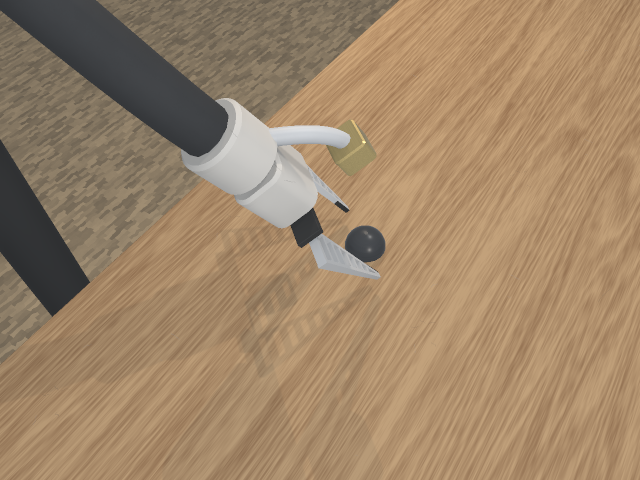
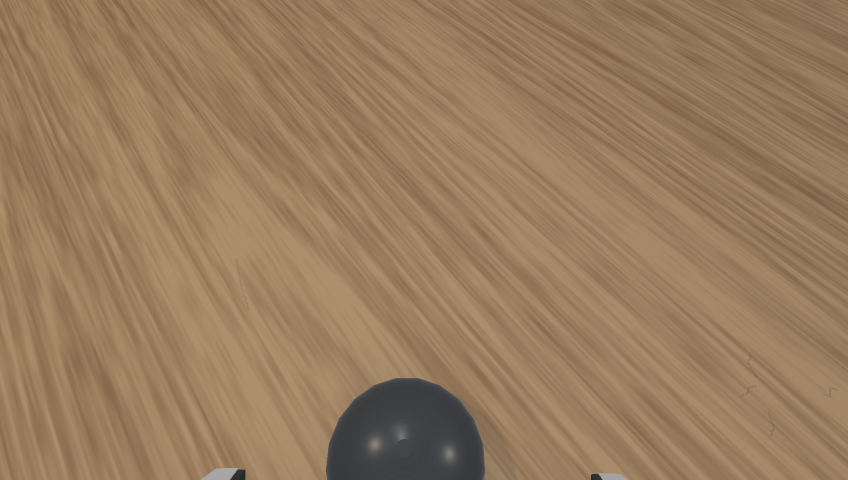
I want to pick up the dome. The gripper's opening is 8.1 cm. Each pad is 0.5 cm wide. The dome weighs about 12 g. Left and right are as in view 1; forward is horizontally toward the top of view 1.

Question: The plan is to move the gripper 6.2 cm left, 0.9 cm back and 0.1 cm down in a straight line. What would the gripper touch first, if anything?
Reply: Nothing
